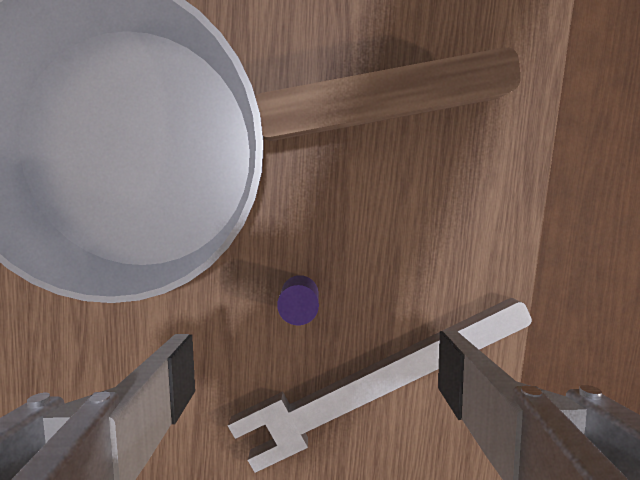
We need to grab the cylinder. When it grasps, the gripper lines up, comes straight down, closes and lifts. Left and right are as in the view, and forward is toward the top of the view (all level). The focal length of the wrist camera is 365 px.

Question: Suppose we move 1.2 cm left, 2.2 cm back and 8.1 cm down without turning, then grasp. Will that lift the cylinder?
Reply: No

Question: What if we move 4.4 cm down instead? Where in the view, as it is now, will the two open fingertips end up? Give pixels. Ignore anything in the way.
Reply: (222, 323) and (409, 320)

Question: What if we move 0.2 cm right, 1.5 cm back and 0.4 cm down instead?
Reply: (204, 392) and (438, 389)
